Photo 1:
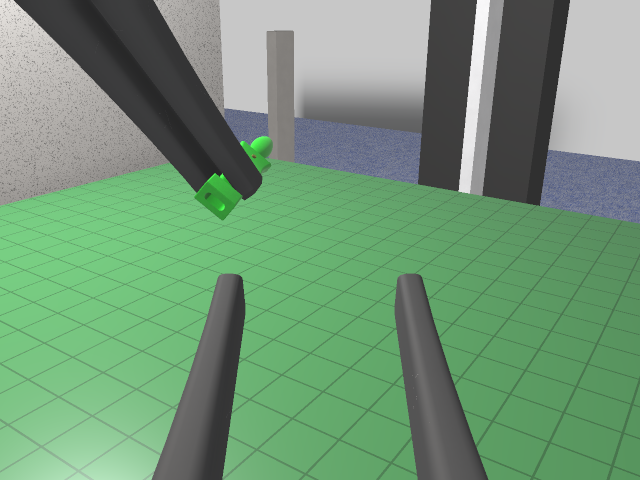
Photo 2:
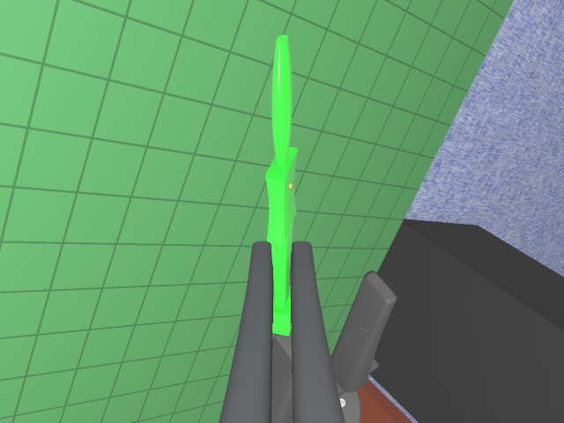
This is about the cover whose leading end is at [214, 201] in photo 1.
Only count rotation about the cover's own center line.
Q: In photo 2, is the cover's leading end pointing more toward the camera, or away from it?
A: Away

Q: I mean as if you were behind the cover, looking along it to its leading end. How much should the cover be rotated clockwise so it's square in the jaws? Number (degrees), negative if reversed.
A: -14

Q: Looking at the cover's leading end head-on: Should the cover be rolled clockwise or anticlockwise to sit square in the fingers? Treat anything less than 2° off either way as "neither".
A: Clockwise
